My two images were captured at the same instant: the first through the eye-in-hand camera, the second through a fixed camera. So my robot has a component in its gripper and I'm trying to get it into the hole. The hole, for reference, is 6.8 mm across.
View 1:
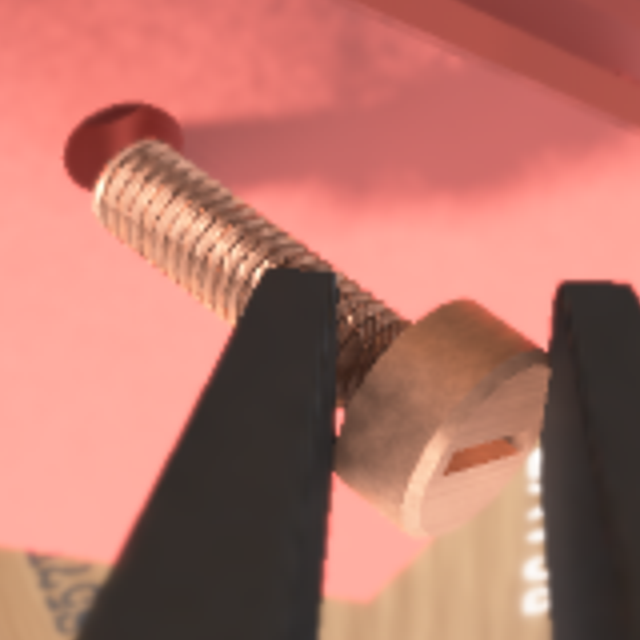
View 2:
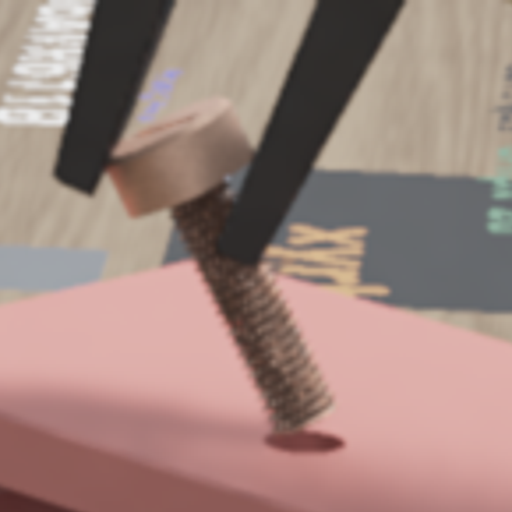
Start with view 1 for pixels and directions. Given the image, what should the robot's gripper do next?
Swing the component's tail end 28° left and 5° to the near side, pivoting on its tip. Move the component 1.1 mm to the near side. Then slide it straight in.
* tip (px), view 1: [130, 182]
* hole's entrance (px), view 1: [123, 150]
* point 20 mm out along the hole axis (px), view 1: [216, 421]
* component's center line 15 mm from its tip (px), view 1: [322, 326]
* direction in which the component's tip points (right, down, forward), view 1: [-0.72, -0.56, 0.40]
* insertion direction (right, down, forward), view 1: [-0.31, -0.76, 0.57]
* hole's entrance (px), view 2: [304, 441]
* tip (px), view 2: [307, 421]
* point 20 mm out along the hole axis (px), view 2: [314, 200]
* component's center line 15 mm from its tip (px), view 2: [226, 256]
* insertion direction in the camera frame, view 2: [-0.03, 0.91, 0.41]
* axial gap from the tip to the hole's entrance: 1.4 mm
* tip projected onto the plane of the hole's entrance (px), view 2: [306, 438]
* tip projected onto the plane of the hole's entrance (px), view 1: [124, 165]

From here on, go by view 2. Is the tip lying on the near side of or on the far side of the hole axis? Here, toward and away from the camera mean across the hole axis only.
far side

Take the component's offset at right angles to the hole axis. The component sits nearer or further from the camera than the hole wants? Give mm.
Further, 1.1 mm.

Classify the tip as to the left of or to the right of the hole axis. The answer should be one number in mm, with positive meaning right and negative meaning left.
0.2
